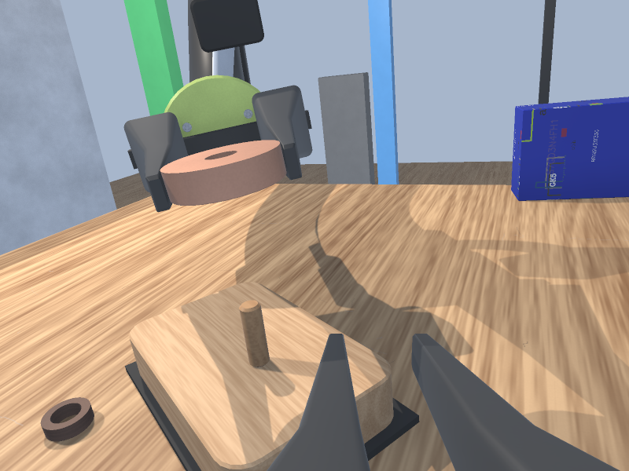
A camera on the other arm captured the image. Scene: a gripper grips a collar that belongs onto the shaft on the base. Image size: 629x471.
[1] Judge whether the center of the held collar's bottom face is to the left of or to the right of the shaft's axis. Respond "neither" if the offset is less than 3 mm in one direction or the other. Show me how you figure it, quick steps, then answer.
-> Leading end at [229, 185], shaft at [249, 304]
Gap along the axis ≈ 44.9 mm
Pushed straight on, it lands at [249, 300]
Its miss has a component of 0.7 px to the right
Scale that way ≈ 2.7 px/mm
Offset = 0.7 / 2.7 = 0.3 mm
Final answer: neither

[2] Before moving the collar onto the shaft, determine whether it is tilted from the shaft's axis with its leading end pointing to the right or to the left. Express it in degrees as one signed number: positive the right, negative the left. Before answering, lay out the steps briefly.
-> Leading end at [229, 185]
10 mm back along its center line: [221, 157]
If it were straight, that would be at [224, 156]
The difference has a component of 2.7 px to the left
At about 3.02 px/mm, that's 2.7 / 3.02 = 0.9 mm
Its top leans asin(0.9 / 10) = 5° that way, so its leading end points to the right
Final answer: 5

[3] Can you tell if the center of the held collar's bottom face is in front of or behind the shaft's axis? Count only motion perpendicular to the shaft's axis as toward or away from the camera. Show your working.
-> Leading end at [229, 185], shaft at [249, 304]
Gap along the axis ≈ 44.9 mm
Pushed straight on, it lands at [249, 300]
Its miss has a component of 3.9 px away from the viewer
Scale that way ≈ 1.23 px/mm
Offset = 3.9 / 1.23 = 3.2 mm
Final answer: Behind

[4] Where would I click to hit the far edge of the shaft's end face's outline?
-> [248, 300]

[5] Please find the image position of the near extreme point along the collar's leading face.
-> [231, 199]

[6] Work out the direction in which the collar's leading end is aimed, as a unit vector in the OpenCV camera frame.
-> [0.19, 0.91, 0.36]

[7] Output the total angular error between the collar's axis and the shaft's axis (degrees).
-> 5
